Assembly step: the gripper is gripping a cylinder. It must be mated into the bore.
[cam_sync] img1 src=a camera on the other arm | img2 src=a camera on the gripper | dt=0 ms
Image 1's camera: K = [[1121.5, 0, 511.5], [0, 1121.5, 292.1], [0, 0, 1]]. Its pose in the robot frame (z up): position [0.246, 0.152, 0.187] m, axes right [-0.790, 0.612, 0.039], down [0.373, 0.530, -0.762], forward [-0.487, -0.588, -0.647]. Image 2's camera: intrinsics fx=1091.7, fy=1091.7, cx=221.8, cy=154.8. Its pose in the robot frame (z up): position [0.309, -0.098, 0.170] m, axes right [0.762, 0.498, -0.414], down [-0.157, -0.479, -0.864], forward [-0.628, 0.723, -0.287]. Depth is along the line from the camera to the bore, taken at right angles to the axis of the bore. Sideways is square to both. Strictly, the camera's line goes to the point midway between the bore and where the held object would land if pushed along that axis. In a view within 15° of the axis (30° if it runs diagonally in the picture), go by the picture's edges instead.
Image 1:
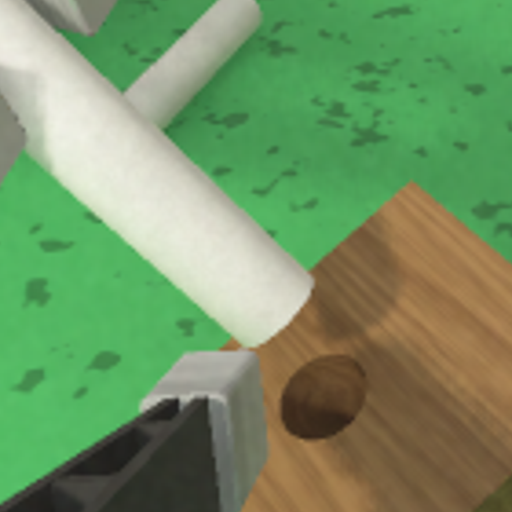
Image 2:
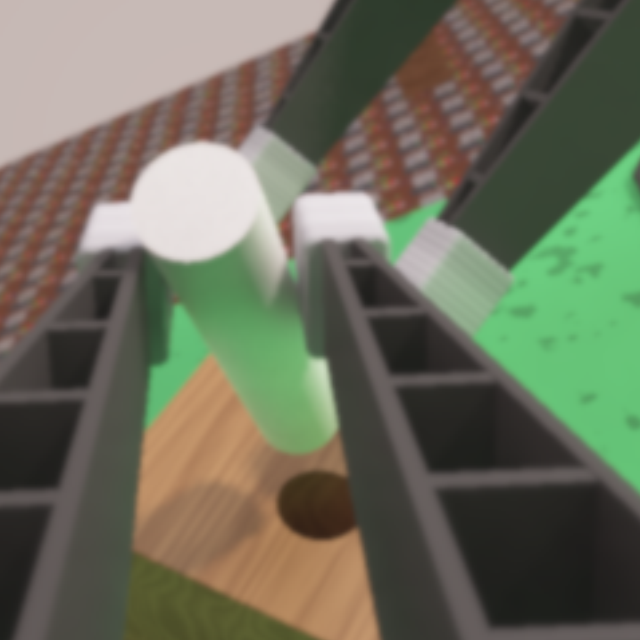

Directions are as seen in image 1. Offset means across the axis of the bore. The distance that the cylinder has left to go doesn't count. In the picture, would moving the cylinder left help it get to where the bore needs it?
Yes
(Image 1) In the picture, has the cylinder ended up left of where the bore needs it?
No
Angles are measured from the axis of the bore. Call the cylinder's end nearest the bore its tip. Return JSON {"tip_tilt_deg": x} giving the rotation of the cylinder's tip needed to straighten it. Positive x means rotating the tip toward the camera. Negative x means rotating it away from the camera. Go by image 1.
{"tip_tilt_deg": -28.4}
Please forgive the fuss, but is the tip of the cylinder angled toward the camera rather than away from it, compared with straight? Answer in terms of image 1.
Yes
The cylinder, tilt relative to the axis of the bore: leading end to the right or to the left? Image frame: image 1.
Right
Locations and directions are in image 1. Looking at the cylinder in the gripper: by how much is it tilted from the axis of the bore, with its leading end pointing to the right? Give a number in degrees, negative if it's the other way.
3.6
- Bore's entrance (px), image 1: (323,396)
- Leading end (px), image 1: (277,310)
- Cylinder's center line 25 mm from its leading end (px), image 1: (158,200)
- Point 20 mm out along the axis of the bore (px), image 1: (267,339)
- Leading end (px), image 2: (297,411)
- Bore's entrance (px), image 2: (320,504)
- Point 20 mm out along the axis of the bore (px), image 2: (321,428)
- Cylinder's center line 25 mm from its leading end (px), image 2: (274,364)
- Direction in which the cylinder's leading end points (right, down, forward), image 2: [0.21, 0.50, 0.84]
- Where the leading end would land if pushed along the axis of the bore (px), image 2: (298,497)
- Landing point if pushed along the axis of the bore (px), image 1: (340,377)
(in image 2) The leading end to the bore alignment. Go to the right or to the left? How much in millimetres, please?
Right, 4.1 mm
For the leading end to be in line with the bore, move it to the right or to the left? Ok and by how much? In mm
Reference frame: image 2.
Right, 4.1 mm
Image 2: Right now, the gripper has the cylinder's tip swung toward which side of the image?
Right
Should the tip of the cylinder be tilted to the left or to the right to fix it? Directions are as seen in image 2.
The tip should be tilted to the left.
